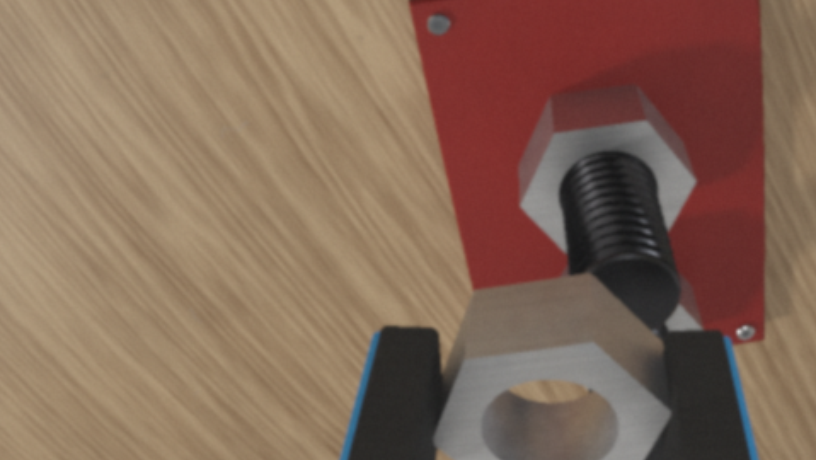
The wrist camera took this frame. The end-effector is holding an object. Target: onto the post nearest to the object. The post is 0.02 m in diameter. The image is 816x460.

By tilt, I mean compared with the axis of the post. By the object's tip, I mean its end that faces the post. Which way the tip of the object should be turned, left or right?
It should be turned to the left.
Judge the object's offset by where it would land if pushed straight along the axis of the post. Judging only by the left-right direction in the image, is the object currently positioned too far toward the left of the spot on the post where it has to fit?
Yes
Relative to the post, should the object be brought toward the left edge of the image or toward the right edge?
It should be brought toward the right edge.
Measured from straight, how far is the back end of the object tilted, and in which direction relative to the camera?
3°, toward the camera
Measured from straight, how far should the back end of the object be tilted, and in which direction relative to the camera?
3°, away from the camera
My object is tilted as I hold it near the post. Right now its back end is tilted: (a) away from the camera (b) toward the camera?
b
